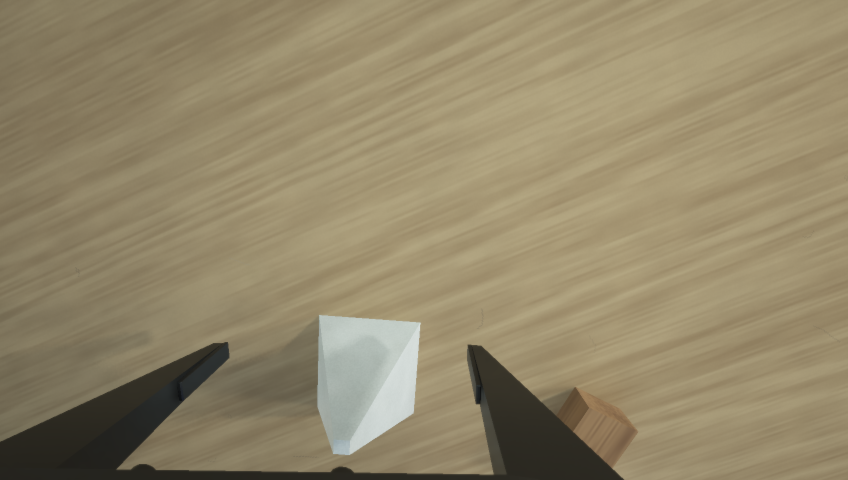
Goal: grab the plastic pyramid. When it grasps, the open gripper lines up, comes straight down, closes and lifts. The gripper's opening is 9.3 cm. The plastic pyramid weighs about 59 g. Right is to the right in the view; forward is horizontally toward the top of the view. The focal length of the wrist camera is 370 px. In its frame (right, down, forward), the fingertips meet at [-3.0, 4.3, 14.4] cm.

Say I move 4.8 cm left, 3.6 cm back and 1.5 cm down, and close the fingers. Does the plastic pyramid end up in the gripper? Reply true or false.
false

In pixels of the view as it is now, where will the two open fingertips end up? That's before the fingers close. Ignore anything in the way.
[150, 405] and [355, 408]
